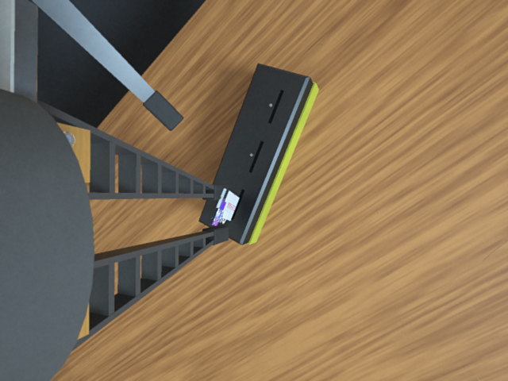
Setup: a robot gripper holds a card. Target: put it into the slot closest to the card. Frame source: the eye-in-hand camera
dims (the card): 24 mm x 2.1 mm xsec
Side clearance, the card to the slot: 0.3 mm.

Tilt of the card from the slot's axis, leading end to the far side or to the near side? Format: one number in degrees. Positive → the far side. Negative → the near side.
12
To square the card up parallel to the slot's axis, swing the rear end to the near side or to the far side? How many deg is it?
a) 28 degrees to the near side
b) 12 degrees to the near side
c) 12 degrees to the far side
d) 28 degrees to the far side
c
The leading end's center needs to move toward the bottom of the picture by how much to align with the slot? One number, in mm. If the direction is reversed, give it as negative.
-5.6
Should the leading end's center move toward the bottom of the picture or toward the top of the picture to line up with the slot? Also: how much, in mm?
5.6 mm up
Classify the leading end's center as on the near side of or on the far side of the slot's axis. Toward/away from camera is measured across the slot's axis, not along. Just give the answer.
Far side
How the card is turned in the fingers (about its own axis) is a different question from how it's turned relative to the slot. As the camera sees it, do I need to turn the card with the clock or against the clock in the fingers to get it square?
against
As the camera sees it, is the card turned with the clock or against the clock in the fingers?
with
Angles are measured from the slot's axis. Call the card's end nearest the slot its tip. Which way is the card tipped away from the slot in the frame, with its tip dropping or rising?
dropping
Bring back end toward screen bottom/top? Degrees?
Toward screen bottom, 9°
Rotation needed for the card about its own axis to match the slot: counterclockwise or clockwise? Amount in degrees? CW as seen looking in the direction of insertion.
5 degrees clockwise
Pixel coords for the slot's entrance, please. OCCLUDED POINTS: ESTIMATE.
[237, 204]
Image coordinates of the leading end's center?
[232, 212]
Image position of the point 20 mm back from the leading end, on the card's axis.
[223, 208]
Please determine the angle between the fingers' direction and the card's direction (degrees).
15
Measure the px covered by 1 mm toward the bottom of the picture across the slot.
1.3
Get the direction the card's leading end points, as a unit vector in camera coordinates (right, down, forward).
[0.19, 0.20, 0.96]
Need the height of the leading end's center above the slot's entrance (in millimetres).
6.2
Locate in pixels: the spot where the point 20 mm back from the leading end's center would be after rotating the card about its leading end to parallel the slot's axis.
[218, 214]
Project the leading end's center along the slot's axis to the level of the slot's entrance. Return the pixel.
[235, 212]
